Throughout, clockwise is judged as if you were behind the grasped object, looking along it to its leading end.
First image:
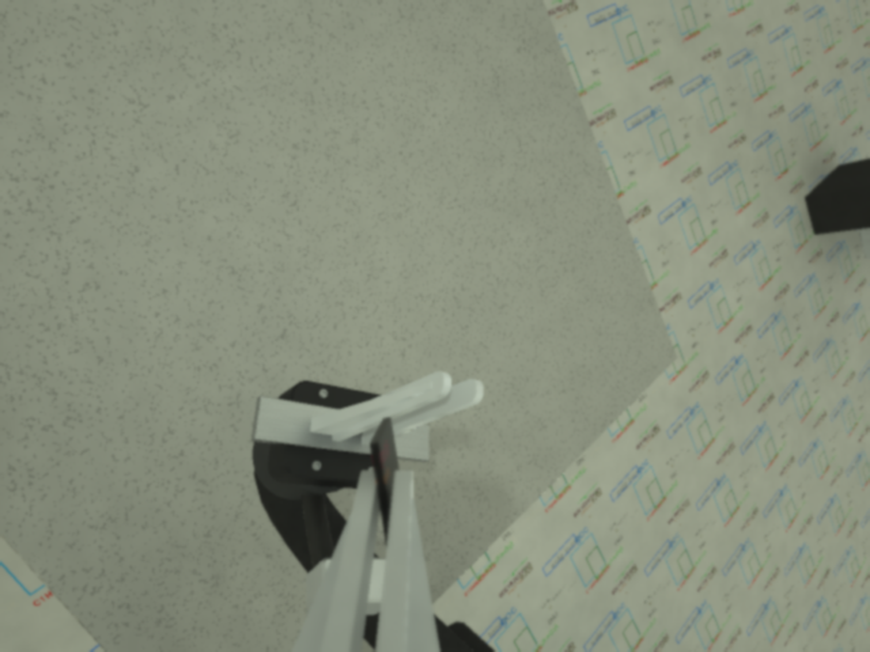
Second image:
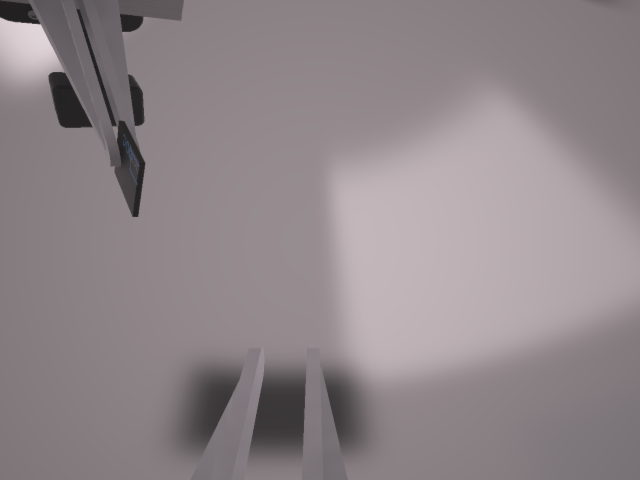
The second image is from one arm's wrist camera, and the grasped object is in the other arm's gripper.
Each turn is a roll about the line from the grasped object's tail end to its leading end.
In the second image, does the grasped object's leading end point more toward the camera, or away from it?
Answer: Toward

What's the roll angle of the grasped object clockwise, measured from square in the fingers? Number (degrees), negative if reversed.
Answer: -9
